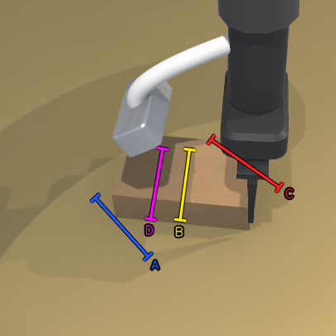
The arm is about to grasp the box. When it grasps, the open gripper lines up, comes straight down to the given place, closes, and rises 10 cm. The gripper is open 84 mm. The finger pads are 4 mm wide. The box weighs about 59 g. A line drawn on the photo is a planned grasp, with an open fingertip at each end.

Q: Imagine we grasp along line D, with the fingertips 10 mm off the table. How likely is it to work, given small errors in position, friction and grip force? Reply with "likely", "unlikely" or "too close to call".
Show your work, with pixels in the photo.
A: Open fingertips: [150, 219] and [162, 148]
Way in: clear.
The fingers overlap it by 18 mm from their tips.
Width at the pads: 74 mm
Once gripped, the pads press on it head-on.
Weight: about 59 g
Center of mass: [188, 179], 28 mm horizontally from the middle of where it's gripped
The pads can hold that.
Answer: likely
